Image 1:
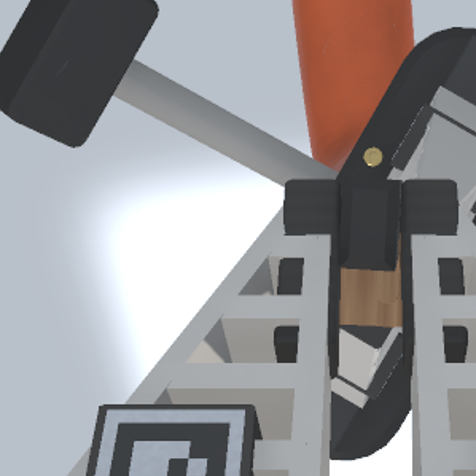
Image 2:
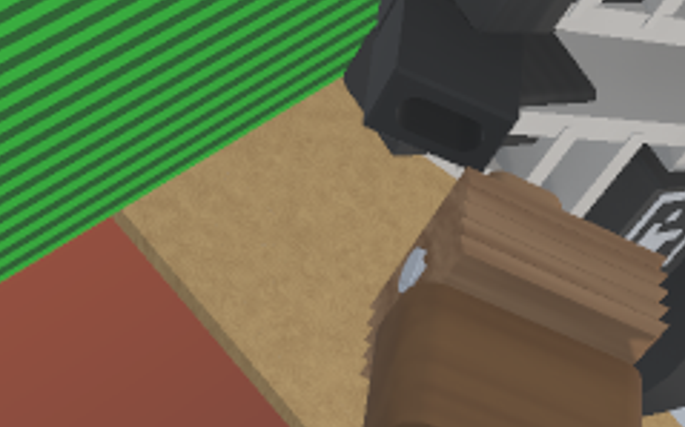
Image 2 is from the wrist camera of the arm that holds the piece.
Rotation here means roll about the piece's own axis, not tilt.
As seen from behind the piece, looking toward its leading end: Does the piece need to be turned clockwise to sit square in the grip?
No

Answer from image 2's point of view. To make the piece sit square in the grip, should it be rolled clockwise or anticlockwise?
Anticlockwise
